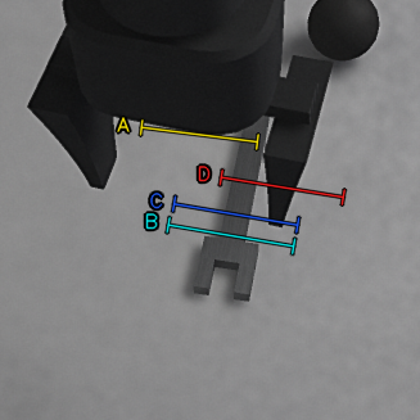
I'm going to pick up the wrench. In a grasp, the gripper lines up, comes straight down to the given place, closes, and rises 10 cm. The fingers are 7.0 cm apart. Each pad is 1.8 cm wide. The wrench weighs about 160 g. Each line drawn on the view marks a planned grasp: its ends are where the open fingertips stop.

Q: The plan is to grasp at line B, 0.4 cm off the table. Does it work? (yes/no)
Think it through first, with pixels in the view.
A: Open fingertips: [168, 224] and [293, 246]
Way in: clear.
The fingers overlap it by 0.4 cm from their tips.
Width at the pads: 2.9 cm
Once gripped, the pads press on it head-on.
Weight: about 160 g
Center of mass: [244, 180], 4.1 cm horizontally from the middle of where it's gripped
The pads can hold that.
Answer: yes
